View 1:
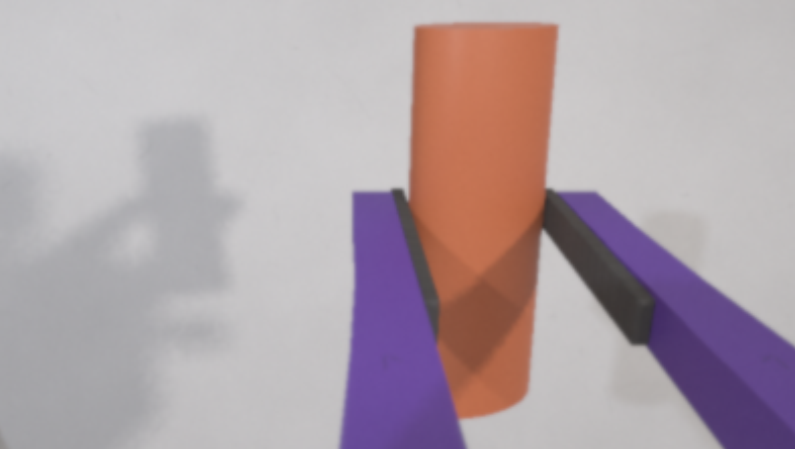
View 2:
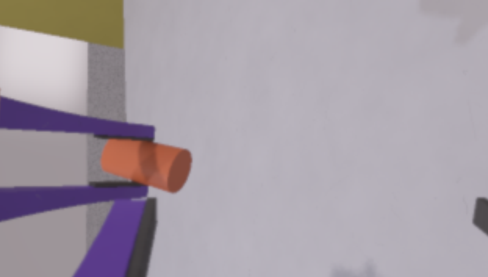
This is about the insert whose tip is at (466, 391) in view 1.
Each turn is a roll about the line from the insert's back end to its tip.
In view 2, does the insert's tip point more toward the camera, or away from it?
Toward
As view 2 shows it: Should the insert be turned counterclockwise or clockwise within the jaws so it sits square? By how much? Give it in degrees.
18° counterclockwise
